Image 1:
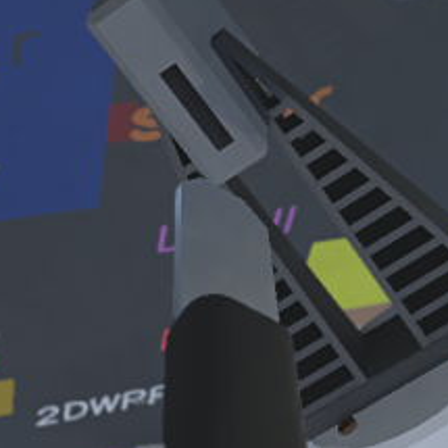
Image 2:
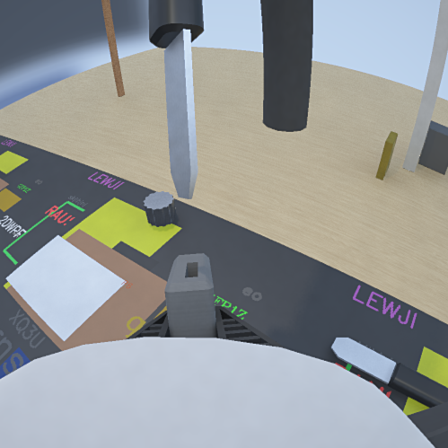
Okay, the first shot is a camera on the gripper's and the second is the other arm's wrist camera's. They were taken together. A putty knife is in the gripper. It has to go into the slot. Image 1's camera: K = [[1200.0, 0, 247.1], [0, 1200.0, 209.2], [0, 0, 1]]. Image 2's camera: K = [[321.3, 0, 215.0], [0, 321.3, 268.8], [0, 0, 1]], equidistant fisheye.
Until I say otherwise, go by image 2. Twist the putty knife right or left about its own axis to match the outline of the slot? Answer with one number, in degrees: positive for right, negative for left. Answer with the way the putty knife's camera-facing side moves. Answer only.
-22

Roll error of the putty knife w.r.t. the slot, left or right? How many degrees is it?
Right, 22°

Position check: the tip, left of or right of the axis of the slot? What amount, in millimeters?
0 mm

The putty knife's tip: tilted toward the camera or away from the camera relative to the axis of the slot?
Away

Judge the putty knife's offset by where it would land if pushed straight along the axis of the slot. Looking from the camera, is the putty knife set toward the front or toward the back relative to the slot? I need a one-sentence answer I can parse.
It is set toward the front.

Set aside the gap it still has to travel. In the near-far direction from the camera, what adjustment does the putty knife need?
Move it farther from the camera.

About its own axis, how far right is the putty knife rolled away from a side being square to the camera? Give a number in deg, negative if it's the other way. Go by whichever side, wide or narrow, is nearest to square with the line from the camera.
20
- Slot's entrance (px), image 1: [197, 108]
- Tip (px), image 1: [221, 190]
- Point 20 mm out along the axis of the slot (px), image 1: [192, 142]
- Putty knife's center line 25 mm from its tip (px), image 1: [224, 255]
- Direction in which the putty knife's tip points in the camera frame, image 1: [-0.04, -0.45, 0.89]
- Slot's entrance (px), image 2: [192, 269]
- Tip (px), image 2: [184, 198]
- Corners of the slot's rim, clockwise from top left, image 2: [187, 262], [198, 261], [198, 276], [184, 277]
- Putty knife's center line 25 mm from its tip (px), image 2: [179, 117]
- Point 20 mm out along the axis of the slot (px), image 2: [187, 212]
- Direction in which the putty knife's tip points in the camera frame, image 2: [0.05, 0.95, 0.32]
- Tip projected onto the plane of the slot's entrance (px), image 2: [191, 276]
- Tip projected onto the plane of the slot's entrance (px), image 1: [224, 143]
